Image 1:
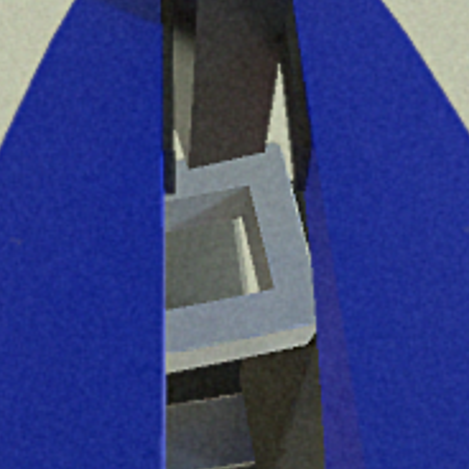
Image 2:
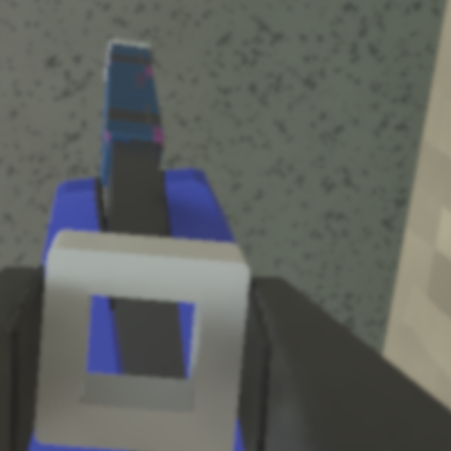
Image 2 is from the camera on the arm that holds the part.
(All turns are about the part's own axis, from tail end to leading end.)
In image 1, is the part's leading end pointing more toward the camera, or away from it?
toward
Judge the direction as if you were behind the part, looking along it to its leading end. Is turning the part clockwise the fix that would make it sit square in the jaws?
no
